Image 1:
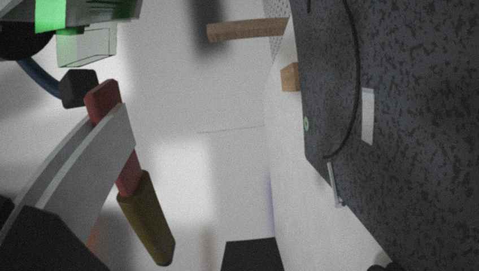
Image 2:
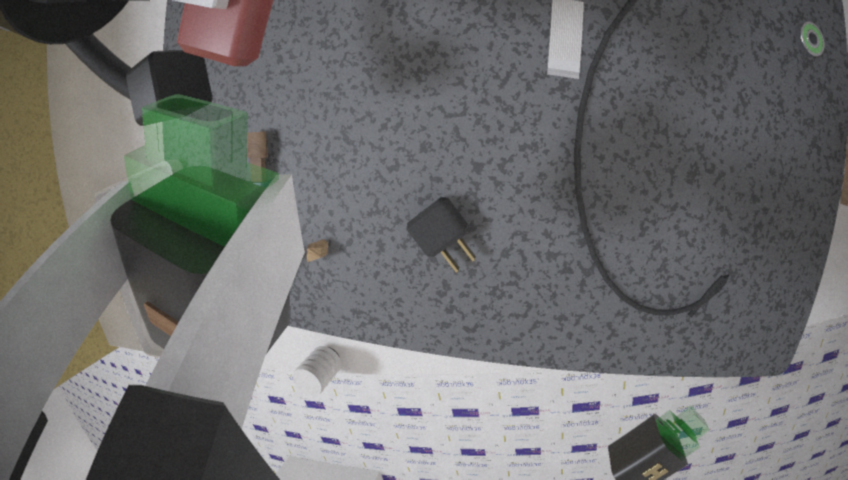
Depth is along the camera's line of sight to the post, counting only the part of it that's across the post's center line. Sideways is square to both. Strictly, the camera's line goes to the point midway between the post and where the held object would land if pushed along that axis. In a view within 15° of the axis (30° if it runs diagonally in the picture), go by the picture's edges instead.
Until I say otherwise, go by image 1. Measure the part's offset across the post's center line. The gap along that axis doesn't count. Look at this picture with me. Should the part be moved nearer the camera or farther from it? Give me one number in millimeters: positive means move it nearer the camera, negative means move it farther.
-4.4 mm
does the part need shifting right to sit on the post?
yes
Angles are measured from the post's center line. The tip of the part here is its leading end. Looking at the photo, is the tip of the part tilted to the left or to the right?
To the left.
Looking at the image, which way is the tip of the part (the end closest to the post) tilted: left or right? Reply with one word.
left
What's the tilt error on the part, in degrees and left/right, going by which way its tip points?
8° left
